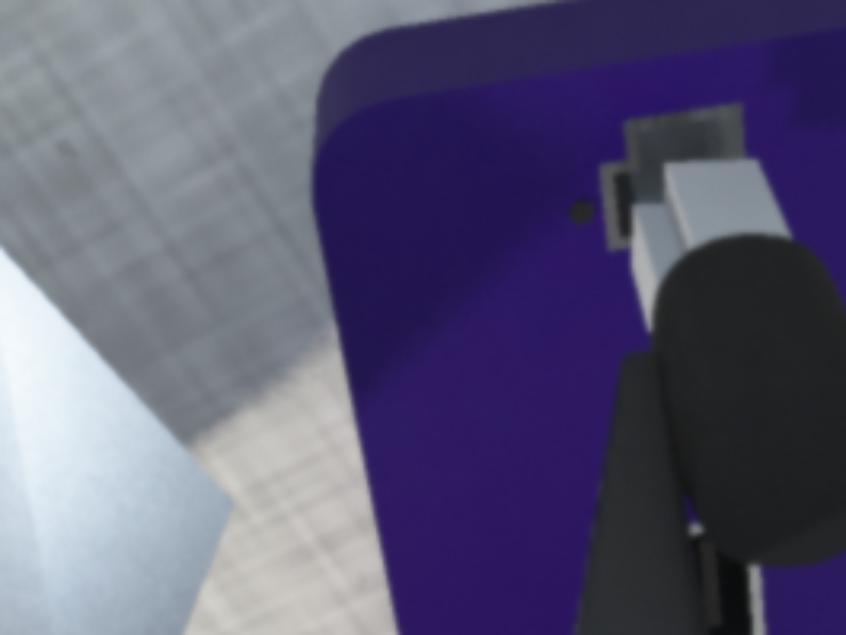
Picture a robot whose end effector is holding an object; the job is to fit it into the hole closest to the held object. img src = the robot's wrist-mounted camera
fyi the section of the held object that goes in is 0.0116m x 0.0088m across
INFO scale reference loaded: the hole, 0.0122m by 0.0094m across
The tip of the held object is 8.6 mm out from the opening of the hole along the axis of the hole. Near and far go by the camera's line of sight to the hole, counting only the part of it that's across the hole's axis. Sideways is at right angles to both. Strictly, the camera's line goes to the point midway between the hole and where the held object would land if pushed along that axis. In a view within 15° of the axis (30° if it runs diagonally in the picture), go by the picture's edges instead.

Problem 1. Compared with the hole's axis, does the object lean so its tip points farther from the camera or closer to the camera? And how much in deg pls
closer, 1°
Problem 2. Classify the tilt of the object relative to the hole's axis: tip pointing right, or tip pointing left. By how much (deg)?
right, 1°
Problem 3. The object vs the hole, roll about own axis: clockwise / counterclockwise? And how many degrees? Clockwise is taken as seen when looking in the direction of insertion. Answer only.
clockwise, 7°
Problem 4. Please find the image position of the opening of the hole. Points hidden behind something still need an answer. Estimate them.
[689, 195]
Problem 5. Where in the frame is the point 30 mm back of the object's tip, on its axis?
[782, 445]
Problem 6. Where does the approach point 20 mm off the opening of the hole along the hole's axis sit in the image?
[732, 309]
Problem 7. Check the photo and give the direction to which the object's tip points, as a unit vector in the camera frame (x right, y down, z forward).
[0.00, -0.53, 0.85]
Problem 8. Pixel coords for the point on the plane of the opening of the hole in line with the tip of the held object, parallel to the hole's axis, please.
[688, 186]
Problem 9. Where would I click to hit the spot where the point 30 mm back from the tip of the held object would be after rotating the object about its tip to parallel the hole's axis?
[784, 436]
